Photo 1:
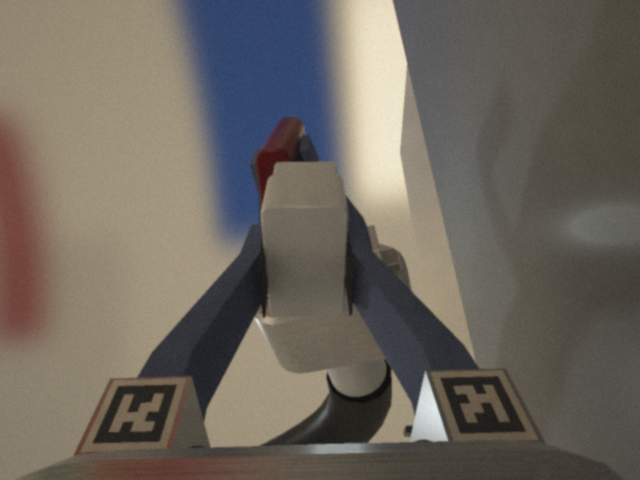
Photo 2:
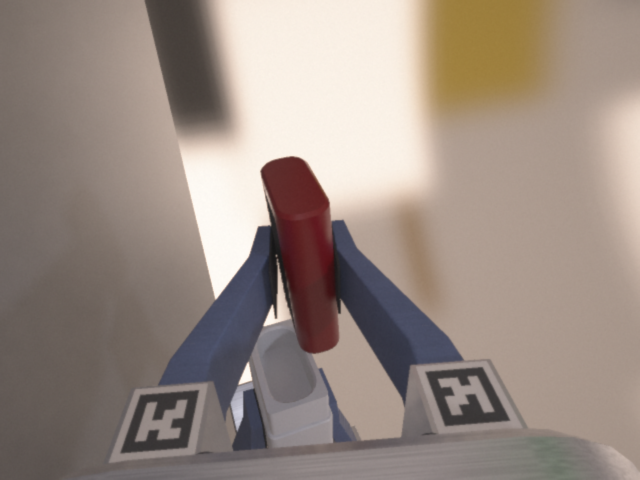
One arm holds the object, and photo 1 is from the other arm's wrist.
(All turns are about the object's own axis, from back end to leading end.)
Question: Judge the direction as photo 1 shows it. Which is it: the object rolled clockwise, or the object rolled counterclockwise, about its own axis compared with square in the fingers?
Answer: clockwise

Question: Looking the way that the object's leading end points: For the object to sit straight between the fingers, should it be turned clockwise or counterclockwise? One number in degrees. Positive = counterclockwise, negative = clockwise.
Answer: -12

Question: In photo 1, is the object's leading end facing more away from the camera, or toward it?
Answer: toward

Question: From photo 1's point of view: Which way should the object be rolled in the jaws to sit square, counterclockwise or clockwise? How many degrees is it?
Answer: counterclockwise, 12°
